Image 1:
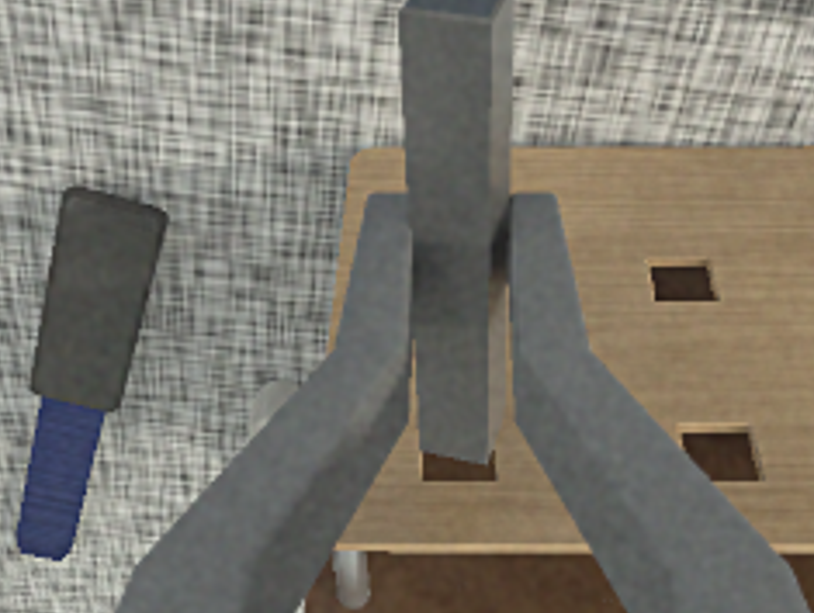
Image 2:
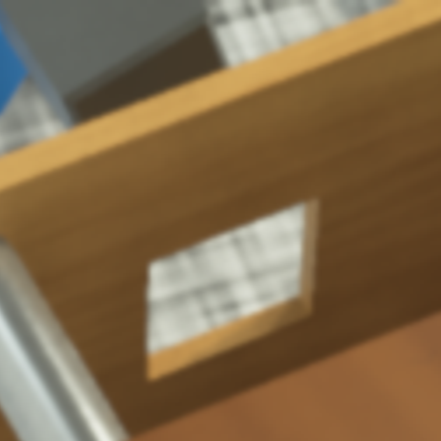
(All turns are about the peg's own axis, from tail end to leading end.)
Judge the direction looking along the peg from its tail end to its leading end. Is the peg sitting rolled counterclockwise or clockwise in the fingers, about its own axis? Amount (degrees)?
clockwise, 16°
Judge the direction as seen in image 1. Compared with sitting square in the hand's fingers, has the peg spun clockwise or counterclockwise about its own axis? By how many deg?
clockwise, 16°
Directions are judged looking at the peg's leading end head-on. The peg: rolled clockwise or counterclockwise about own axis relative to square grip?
counterclockwise
